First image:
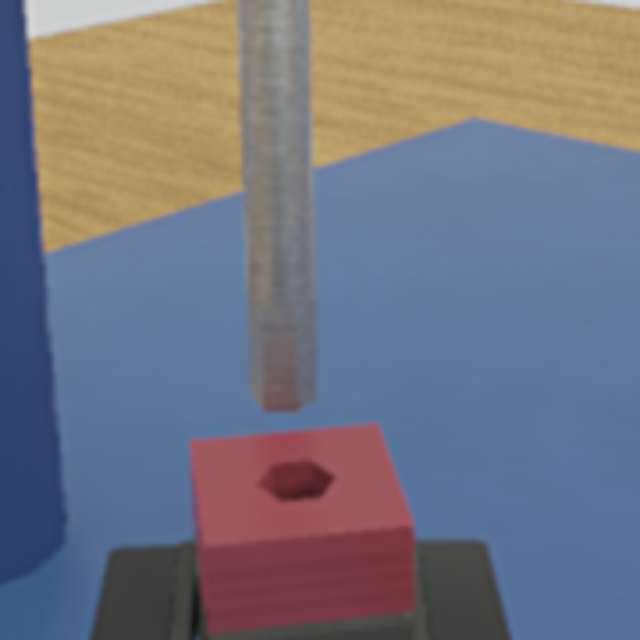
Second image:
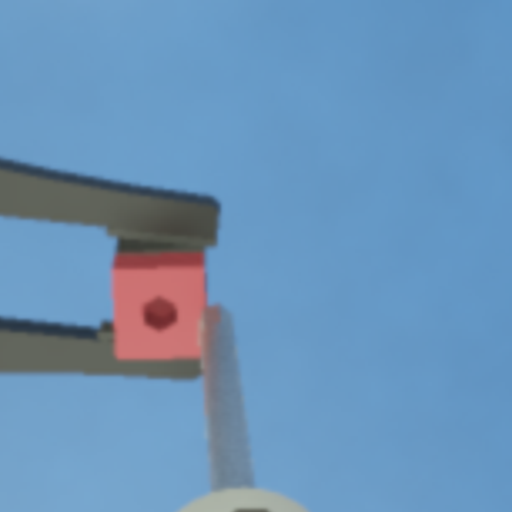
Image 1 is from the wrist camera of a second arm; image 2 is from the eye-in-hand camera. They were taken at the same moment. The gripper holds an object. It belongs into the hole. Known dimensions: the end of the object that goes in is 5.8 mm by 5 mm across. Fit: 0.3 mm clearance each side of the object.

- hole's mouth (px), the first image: [296, 480]
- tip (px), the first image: [283, 400]
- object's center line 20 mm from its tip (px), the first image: [278, 183]
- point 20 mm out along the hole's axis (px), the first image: [292, 257]
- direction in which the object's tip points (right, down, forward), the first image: [0.01, 0.95, 0.32]
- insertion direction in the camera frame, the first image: [0.01, 0.93, 0.35]
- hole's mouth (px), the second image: [159, 314]
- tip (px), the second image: [215, 318]
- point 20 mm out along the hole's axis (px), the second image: [155, 358]
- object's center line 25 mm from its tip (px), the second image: [221, 375]
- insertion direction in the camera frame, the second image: [-0.04, -0.37, 0.93]
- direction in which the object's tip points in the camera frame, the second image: [-0.08, -0.37, 0.93]
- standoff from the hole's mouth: 2.1 mm
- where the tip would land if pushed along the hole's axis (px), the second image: [215, 313]
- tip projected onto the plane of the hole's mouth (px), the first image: [284, 421]
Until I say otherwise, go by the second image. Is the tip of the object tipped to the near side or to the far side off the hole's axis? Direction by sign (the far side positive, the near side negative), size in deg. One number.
0
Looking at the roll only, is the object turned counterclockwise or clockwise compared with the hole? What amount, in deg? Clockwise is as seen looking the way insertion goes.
13 deg clockwise
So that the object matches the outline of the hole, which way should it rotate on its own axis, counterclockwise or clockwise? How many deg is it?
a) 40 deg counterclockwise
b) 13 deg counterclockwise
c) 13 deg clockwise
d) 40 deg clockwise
b
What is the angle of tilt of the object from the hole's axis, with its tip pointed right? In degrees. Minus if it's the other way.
-2
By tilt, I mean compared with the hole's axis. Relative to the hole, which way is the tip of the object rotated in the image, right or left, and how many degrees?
Left, 2 degrees
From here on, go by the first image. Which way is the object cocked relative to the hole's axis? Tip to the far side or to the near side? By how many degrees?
2 deg to the near side
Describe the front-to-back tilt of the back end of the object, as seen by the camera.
Leaning away from the camera
